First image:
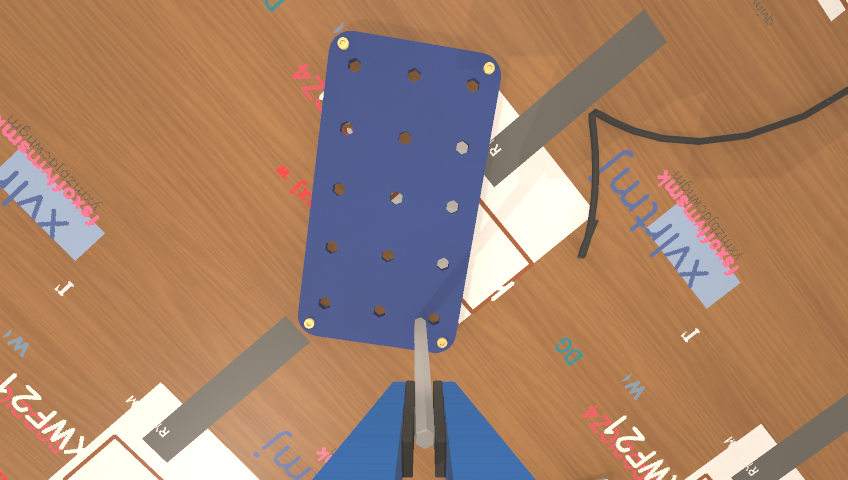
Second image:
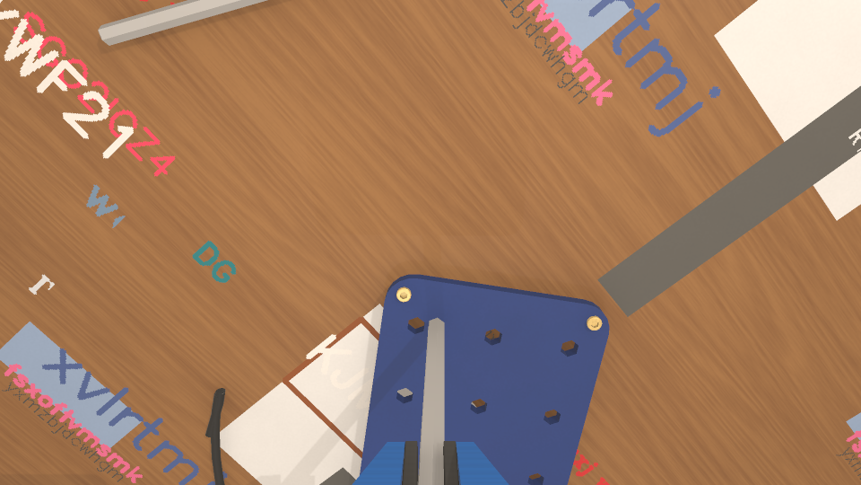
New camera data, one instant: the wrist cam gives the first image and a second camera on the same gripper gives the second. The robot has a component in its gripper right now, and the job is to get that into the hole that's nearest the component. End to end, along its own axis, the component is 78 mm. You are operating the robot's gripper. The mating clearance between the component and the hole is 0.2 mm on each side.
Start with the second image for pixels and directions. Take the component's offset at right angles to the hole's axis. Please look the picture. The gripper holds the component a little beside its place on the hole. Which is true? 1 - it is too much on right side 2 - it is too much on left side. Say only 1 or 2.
1
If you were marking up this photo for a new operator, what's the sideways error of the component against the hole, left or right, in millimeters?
Right, 6.1 mm
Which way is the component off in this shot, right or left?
It's off to the right.
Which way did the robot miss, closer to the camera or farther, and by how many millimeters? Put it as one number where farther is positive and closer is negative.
-1.2 mm
